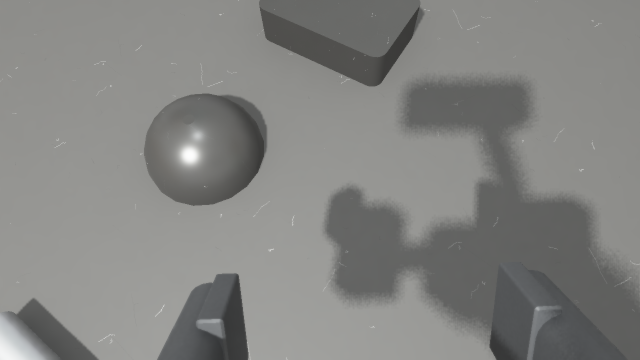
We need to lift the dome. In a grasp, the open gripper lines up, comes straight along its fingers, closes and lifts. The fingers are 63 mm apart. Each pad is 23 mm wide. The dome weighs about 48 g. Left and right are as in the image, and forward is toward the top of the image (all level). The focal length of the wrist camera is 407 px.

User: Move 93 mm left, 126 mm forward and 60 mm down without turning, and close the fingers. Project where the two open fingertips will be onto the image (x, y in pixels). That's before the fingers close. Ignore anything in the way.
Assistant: (109, 82) and (228, 77)

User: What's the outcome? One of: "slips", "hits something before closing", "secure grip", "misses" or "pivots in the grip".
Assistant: slips
